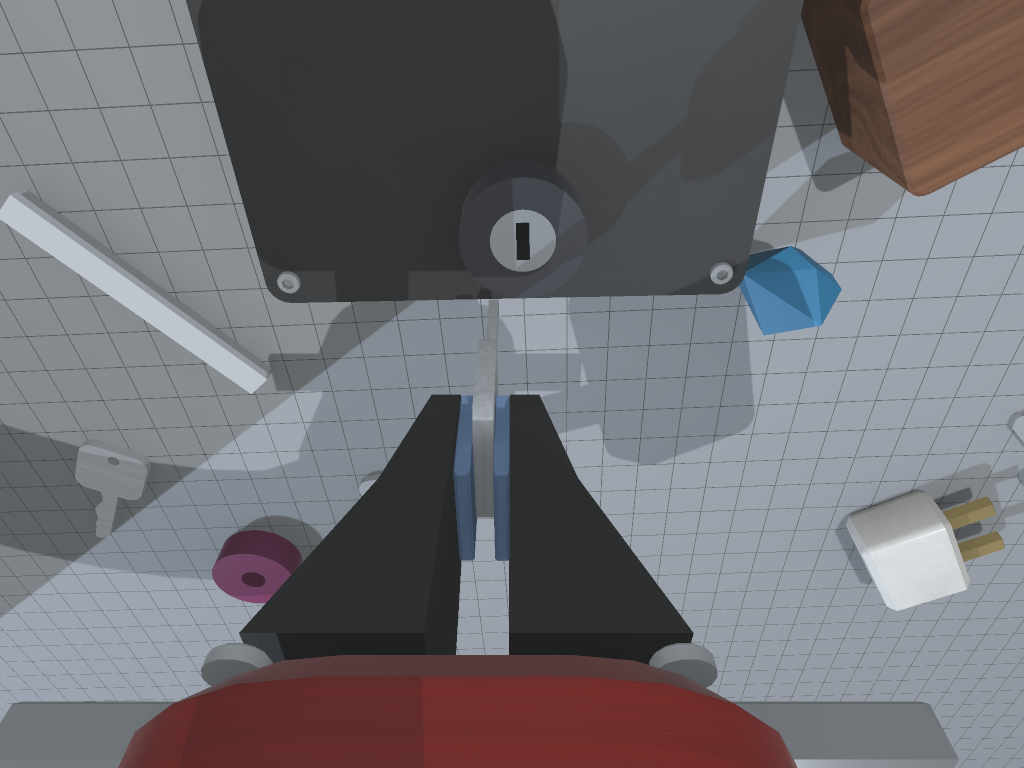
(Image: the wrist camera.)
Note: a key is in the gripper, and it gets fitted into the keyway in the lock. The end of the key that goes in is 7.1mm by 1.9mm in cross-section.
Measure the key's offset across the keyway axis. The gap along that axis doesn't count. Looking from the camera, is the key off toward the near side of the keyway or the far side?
Far side

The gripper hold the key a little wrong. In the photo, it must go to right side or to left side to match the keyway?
Right side

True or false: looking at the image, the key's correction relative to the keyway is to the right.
True
